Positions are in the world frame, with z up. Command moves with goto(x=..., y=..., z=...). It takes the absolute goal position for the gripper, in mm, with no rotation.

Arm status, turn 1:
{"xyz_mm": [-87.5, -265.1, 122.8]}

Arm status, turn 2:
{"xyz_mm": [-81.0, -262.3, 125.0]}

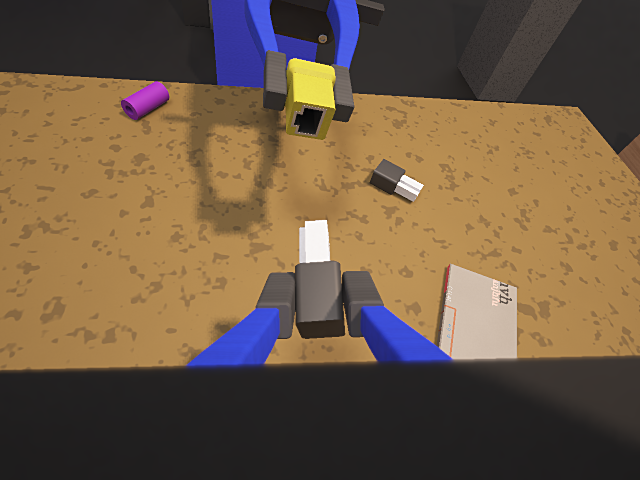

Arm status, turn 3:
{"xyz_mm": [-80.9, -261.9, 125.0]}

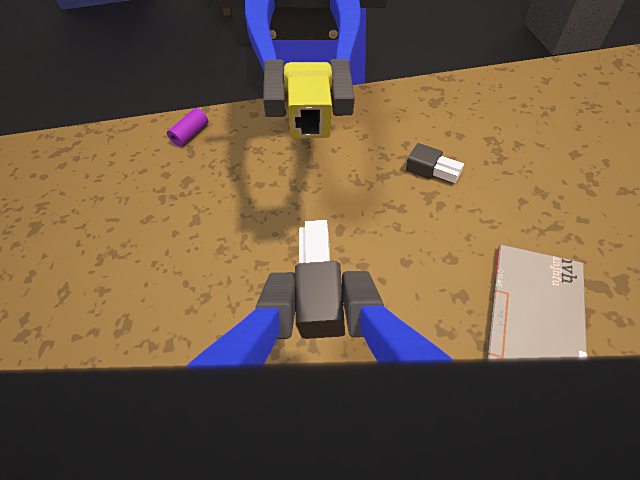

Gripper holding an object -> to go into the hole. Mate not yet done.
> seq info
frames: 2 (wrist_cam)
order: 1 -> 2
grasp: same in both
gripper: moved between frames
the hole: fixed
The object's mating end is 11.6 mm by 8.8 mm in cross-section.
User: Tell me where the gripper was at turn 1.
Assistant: [-87.5, -265.1, 122.8]
